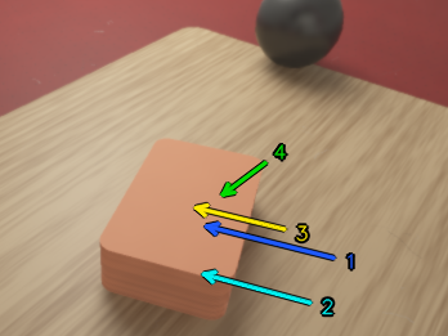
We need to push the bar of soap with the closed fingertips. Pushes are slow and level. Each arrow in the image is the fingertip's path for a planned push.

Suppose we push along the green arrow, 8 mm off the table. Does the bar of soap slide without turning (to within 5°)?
Yes
